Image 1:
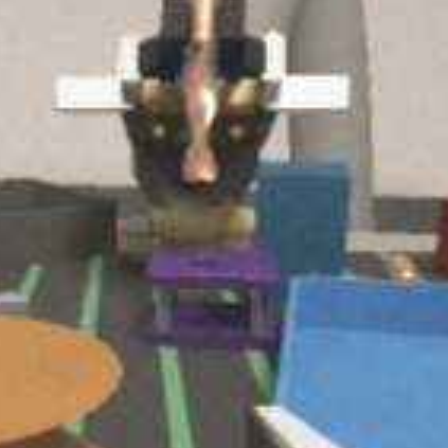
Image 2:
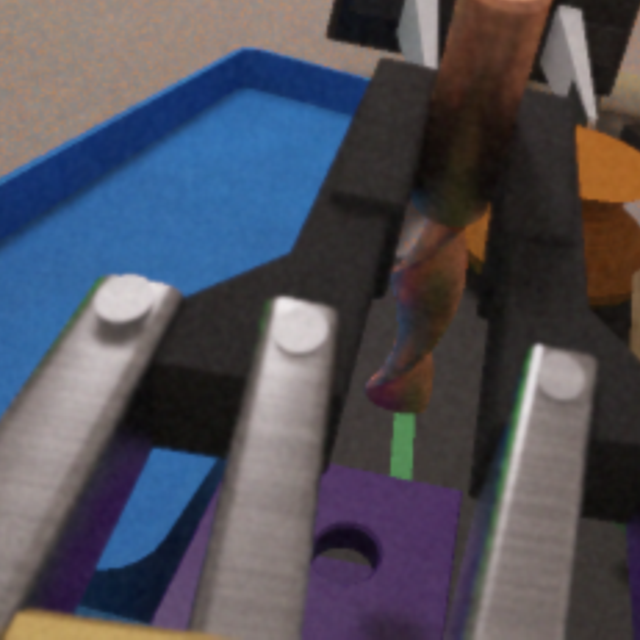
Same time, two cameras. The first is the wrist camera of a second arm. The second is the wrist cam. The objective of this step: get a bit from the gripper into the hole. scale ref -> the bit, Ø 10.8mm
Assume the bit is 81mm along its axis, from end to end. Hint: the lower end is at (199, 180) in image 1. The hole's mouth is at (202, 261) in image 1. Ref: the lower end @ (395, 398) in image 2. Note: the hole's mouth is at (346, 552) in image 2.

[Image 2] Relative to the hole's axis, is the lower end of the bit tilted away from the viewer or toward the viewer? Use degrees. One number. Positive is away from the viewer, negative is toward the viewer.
19

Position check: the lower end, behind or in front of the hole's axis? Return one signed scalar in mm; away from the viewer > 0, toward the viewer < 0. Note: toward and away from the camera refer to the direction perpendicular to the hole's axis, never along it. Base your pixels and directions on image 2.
2

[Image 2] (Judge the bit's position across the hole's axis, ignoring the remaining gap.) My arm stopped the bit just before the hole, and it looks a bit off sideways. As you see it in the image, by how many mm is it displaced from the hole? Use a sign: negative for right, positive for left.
-2 mm

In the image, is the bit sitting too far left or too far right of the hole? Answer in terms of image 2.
Right
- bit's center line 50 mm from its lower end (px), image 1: (202, 33)
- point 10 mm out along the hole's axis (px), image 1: (203, 232)
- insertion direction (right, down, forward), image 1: [0.01, 0.97, 0.25]
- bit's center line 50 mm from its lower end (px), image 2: (456, 174)
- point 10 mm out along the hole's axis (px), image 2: (359, 500)
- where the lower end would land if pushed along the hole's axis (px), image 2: (359, 544)
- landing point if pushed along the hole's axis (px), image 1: (197, 262)

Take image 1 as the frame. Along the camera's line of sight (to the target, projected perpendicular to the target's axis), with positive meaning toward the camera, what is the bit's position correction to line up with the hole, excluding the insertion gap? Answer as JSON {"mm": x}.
{"mm": -2}
